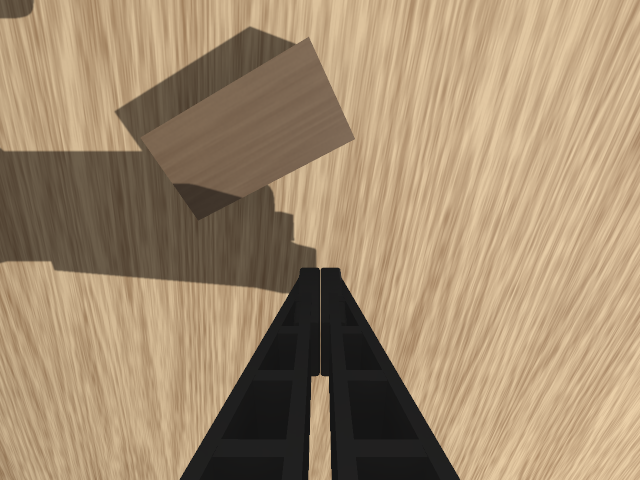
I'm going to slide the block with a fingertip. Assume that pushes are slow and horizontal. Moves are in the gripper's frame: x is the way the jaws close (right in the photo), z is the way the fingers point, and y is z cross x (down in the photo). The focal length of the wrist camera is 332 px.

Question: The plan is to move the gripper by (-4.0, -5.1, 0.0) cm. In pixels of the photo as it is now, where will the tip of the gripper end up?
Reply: (182, 142)

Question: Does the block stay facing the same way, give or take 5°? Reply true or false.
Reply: false
